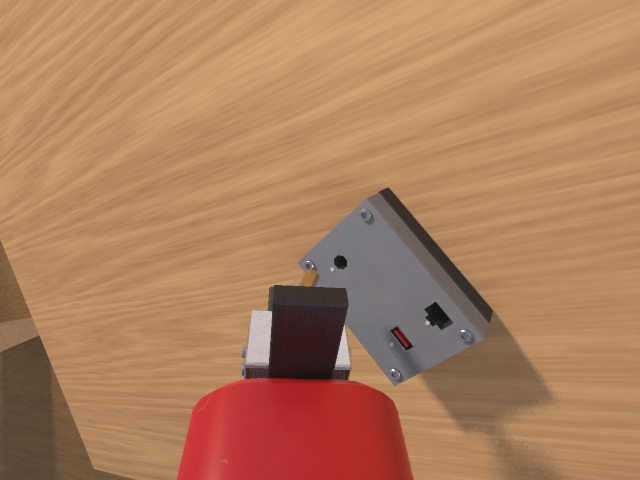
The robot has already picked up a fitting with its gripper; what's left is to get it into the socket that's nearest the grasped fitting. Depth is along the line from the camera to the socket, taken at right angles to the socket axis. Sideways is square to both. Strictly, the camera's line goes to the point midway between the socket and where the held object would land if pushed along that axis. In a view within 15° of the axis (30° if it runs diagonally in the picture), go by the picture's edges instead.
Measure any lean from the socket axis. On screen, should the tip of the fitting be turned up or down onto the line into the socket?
down

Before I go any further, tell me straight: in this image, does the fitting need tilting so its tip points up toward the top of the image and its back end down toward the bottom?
No

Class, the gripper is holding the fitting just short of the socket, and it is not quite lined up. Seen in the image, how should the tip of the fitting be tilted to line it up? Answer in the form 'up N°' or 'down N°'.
down 19°

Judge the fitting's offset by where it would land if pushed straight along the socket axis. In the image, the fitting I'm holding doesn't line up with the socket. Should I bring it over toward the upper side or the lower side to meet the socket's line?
lower

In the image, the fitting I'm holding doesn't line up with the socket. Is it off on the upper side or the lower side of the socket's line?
upper

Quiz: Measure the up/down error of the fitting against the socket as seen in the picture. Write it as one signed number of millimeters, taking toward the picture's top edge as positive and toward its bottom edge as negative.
+2.5 mm
